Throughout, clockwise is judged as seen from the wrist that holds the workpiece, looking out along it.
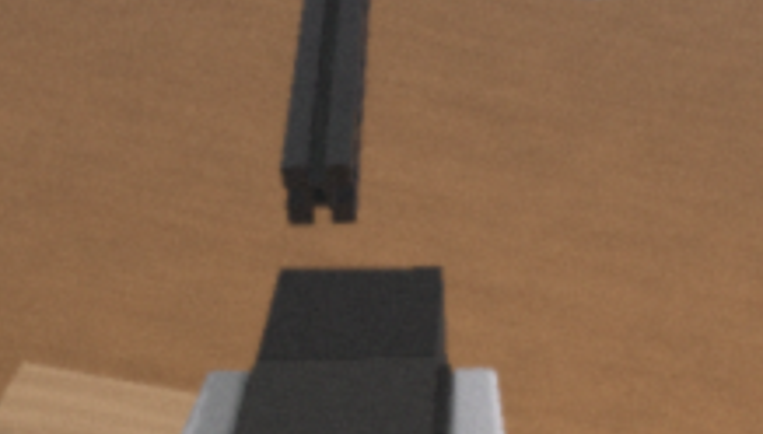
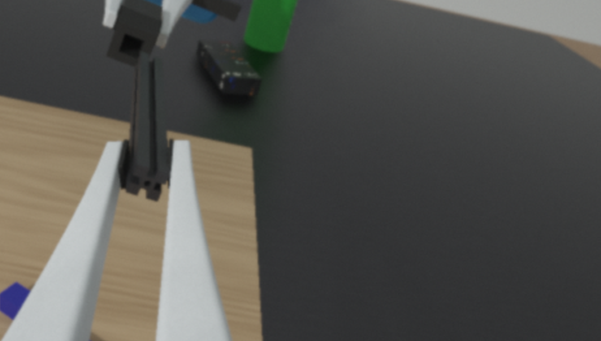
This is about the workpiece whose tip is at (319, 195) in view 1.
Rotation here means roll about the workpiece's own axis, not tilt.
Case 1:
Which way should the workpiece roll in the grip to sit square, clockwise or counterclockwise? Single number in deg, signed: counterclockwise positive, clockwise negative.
25
